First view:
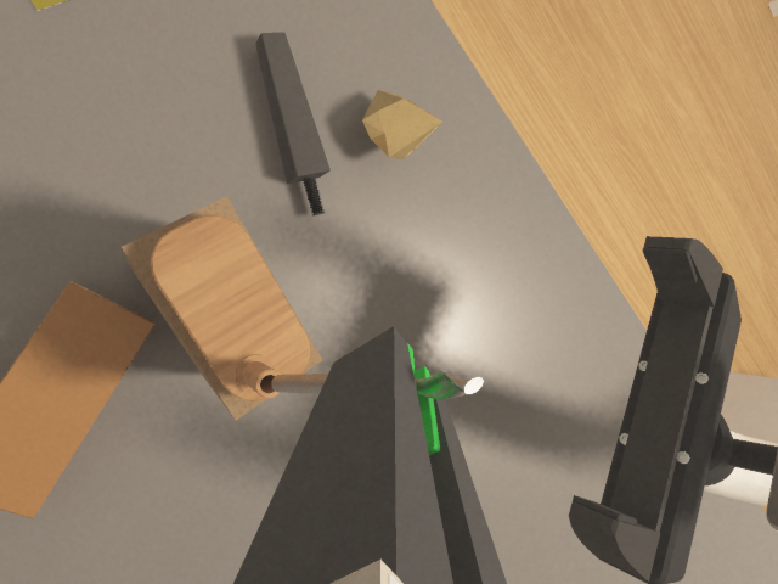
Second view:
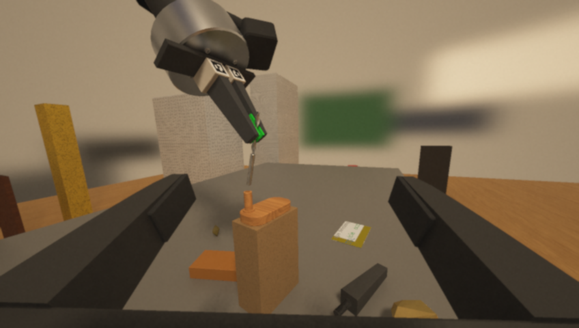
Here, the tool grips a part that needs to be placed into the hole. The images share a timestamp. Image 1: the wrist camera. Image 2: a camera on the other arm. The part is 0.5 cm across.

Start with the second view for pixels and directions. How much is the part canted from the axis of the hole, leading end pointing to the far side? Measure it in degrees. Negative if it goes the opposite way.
9
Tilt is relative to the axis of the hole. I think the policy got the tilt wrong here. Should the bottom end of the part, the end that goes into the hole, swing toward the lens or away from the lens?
toward
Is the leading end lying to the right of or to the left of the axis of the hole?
Right
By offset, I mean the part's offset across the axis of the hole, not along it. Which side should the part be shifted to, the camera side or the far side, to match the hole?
The far side, 0.6 mm.
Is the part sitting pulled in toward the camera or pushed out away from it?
Pulled in toward the camera, 0.6 mm.
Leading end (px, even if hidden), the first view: [279, 383]
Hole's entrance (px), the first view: [269, 384]
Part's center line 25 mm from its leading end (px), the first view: [324, 383]
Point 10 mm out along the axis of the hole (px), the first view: [278, 390]
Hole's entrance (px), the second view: [247, 191]
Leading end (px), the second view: [248, 184]
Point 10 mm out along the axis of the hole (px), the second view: [247, 182]
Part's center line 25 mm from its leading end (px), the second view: [251, 161]
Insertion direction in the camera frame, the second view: [0.02, 0.98, 0.19]
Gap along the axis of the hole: 7.5 mm
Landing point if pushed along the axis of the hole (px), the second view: [249, 191]
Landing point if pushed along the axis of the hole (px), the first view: [272, 379]
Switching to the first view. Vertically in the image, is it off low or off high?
High
